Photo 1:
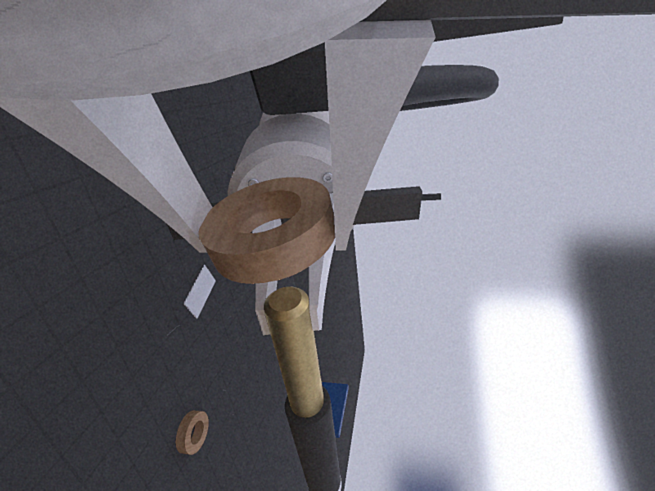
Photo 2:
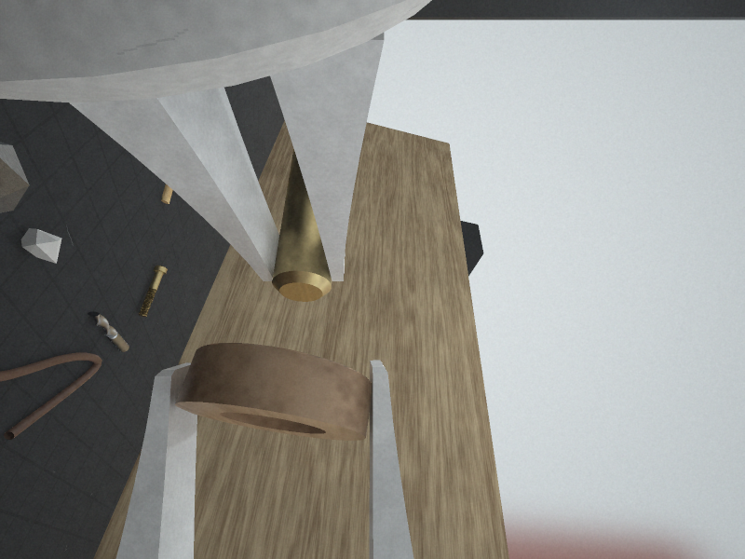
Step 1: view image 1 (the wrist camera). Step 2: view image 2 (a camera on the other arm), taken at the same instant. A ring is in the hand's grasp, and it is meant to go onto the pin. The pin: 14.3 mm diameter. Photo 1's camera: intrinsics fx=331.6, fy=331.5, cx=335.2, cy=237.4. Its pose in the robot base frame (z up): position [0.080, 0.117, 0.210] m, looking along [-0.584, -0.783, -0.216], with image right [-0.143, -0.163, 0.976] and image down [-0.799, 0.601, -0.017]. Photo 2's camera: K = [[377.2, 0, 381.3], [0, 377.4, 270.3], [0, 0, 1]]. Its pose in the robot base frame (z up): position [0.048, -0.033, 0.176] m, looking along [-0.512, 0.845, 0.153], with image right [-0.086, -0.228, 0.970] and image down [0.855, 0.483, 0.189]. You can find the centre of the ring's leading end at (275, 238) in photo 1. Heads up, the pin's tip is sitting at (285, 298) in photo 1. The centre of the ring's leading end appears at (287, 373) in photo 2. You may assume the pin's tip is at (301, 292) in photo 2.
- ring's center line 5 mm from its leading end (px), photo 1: (270, 224)
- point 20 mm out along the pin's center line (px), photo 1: (274, 248)
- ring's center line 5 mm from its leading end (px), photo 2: (280, 398)
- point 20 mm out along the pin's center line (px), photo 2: (291, 376)
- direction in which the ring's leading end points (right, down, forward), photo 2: [0.13, -0.86, 0.49]
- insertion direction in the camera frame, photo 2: [0.00, -0.87, 0.50]
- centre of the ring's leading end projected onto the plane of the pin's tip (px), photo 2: (297, 284)
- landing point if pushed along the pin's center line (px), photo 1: (286, 289)
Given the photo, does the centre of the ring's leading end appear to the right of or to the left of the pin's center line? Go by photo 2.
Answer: left
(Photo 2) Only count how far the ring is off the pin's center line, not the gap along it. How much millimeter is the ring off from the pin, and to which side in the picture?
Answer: 1.0 mm to the left
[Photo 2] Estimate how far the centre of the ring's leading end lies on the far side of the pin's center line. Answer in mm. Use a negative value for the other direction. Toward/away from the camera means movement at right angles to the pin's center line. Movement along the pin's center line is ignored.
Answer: -4.0
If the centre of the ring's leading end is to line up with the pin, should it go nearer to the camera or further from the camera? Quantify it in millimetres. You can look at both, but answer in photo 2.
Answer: further, 4.0 mm
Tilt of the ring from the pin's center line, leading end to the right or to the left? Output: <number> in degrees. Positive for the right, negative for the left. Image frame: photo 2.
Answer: 7.5
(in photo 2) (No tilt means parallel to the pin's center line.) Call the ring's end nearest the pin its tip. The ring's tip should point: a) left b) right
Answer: a
